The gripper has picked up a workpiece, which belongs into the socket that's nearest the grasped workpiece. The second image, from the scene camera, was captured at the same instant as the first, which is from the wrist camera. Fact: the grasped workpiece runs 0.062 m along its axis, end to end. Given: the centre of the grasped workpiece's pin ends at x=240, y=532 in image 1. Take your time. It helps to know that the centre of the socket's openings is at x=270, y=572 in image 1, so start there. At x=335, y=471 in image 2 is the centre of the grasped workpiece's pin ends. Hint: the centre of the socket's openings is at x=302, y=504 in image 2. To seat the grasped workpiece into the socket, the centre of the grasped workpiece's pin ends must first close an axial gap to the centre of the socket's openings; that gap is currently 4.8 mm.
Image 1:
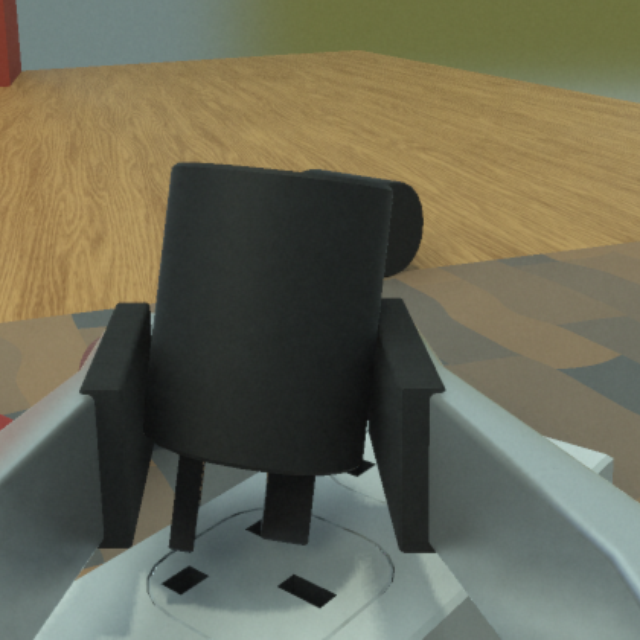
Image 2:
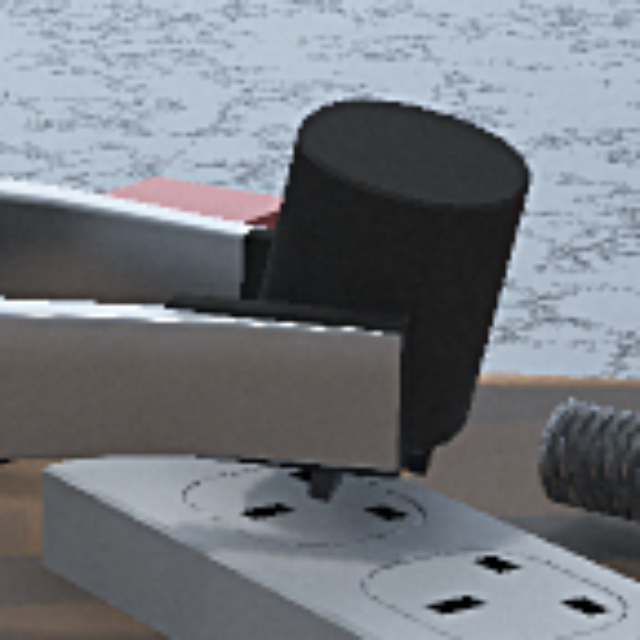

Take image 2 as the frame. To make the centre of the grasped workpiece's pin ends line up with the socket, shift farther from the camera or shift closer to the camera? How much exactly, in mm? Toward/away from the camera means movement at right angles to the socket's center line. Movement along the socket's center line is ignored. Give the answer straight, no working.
Closer, 3.8 mm

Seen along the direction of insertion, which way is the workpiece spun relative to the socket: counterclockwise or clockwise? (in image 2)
It's spun counterclockwise.

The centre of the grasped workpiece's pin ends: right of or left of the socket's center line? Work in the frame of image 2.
Right

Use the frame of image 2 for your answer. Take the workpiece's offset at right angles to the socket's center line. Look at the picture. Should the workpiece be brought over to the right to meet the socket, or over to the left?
left

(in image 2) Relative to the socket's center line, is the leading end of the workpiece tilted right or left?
Left

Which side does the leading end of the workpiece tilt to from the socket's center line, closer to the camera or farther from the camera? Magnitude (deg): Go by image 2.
Farther, 12 degrees

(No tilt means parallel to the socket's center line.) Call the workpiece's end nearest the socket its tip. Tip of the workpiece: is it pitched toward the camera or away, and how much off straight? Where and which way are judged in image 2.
Away, 12°
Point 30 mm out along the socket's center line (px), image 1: x=265, y=407
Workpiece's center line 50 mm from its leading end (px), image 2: x=398, y=216
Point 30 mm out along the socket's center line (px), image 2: x=305, y=336
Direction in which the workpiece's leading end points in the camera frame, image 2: [-0.17, 0.89, 0.42]
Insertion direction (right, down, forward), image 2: [0.00, 0.97, 0.22]
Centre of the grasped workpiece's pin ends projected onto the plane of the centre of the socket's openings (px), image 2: x=334, y=497
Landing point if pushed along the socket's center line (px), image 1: x=241, y=557

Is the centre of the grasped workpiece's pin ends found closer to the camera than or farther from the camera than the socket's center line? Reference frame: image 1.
Farther

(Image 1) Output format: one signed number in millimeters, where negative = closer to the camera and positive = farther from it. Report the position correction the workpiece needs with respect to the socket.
-4.5
